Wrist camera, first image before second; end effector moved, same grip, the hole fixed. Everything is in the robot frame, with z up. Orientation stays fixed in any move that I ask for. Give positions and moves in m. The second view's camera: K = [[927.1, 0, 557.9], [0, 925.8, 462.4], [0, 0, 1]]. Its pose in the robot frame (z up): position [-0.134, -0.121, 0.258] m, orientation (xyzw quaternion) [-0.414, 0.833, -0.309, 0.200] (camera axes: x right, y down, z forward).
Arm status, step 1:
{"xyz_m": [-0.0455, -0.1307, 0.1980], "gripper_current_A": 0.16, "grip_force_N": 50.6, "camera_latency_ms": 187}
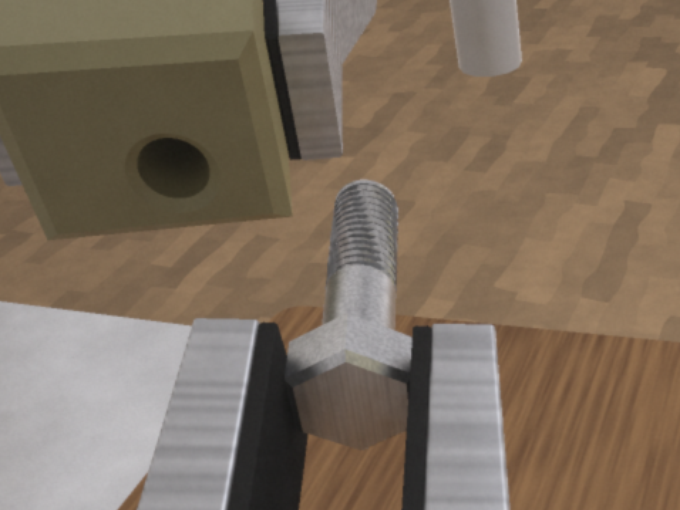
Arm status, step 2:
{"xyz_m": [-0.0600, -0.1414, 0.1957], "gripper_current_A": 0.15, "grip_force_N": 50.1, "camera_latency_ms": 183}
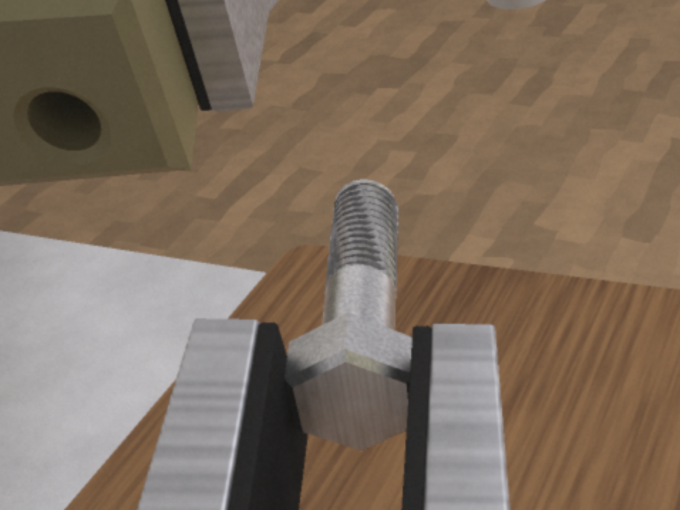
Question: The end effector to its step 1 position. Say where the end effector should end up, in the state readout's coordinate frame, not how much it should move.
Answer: [-0.0455, -0.1307, 0.1980]
